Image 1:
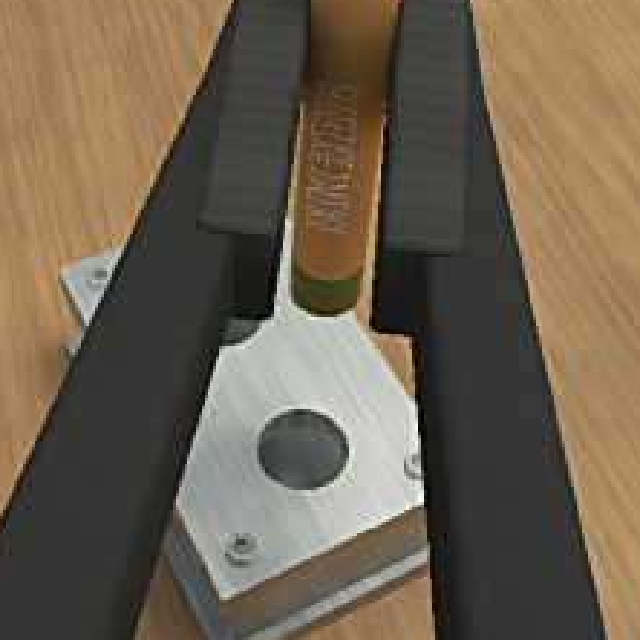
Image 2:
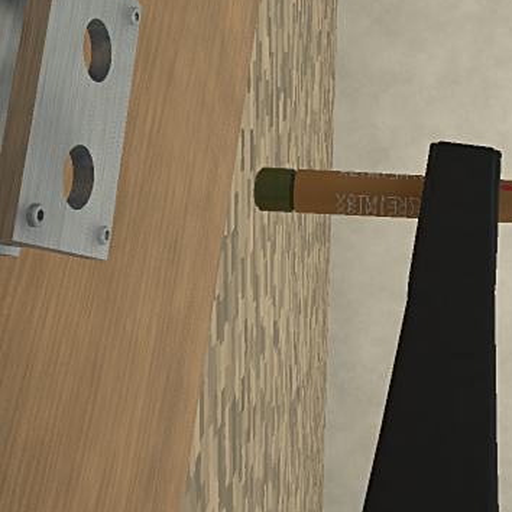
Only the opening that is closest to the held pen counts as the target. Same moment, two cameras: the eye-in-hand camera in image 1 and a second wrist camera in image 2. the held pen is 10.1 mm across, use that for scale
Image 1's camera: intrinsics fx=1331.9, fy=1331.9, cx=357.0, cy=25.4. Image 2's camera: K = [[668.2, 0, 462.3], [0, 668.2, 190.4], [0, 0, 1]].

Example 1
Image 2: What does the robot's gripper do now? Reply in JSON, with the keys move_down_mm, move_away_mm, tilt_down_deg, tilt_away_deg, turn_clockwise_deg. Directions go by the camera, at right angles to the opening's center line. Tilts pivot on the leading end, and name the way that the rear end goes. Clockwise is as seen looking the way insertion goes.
{"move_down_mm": -0.5, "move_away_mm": -0.6, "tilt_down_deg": 0, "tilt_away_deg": 0, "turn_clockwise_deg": 0}

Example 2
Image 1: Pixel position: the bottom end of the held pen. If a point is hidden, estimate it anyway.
(324, 292)

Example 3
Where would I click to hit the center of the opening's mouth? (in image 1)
(302, 449)

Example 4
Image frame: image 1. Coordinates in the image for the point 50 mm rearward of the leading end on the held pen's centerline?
(353, 14)

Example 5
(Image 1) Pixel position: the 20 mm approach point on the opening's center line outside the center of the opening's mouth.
(310, 372)

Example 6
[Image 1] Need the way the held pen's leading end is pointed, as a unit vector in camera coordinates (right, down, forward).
[-0.08, 0.77, 0.64]

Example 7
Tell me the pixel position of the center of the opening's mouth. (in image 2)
(79, 177)

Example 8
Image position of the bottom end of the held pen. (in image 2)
(258, 188)

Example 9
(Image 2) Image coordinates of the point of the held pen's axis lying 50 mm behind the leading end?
(476, 199)

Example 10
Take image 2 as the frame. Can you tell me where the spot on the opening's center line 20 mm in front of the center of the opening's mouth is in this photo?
(173, 182)

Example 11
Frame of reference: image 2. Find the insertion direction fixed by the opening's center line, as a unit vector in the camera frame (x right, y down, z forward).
[-0.99, -0.05, -0.09]

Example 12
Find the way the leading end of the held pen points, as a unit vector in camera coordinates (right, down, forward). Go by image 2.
[-0.99, -0.05, -0.09]

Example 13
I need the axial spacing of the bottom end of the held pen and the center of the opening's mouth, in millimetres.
38.4 mm

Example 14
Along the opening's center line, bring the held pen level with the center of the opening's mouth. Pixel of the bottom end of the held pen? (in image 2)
(80, 179)

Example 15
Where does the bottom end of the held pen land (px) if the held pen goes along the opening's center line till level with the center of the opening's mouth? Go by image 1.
(308, 449)

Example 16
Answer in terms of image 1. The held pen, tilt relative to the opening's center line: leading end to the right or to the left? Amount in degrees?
right, 0.1°
